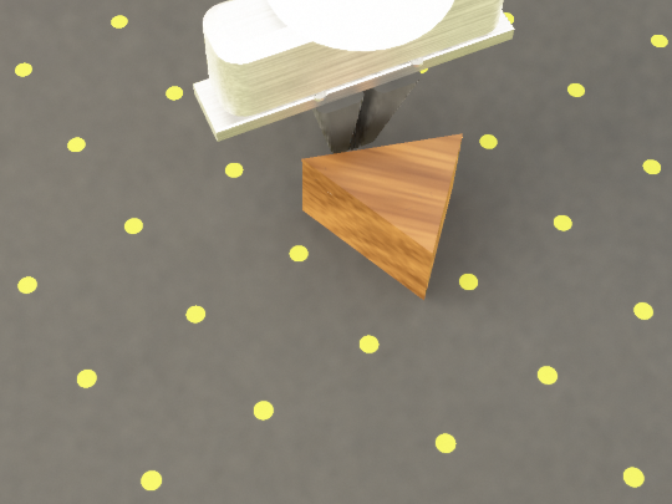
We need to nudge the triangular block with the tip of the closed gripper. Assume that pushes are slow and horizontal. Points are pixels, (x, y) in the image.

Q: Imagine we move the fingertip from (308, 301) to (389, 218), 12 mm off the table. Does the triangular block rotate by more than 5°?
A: No.
